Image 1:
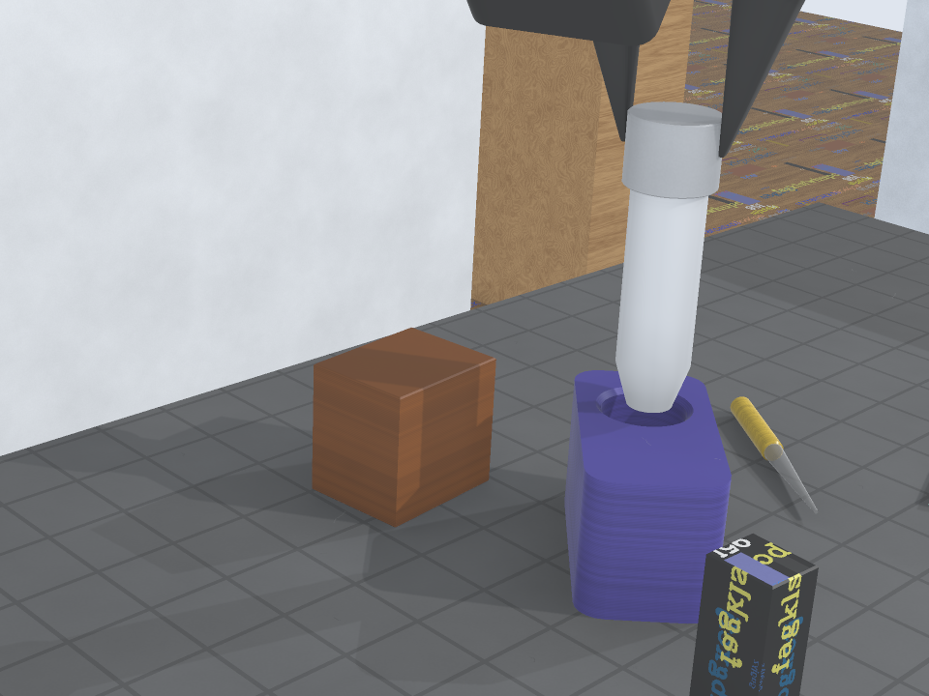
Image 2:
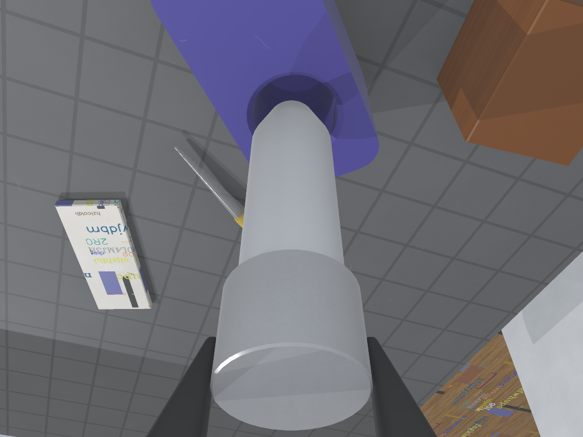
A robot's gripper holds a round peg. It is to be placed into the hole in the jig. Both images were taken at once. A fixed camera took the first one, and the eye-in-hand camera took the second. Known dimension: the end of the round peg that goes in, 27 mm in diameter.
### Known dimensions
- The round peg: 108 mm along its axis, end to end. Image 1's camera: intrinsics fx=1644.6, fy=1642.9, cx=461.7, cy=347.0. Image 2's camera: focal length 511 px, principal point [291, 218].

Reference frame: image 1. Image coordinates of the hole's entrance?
[644, 405]

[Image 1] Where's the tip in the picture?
[649, 403]

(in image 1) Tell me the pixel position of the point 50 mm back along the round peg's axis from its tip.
[661, 273]

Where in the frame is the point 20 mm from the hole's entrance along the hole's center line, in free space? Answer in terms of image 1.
[649, 355]

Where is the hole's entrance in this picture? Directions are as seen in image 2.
[295, 117]

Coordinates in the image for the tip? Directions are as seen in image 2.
[291, 121]

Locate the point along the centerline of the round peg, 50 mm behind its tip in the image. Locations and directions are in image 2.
[291, 209]

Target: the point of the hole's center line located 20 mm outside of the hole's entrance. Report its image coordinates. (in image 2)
[295, 148]

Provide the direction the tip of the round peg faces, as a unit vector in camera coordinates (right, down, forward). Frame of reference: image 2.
[0.00, -0.66, 0.75]

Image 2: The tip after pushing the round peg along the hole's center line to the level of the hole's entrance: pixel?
[291, 119]

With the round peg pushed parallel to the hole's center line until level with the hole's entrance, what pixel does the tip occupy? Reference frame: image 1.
[648, 406]

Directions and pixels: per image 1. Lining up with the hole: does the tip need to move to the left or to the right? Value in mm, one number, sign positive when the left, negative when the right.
1.6

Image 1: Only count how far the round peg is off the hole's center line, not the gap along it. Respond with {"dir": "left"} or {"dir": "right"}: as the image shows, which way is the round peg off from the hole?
{"dir": "right"}

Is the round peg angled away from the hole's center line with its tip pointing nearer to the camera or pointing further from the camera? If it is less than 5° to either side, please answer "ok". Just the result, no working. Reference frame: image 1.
ok

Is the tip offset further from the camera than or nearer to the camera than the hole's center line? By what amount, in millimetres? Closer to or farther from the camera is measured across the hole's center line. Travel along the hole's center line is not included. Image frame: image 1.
Further, 0.3 mm

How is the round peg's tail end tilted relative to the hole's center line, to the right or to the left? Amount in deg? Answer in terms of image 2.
Right, 0.3°
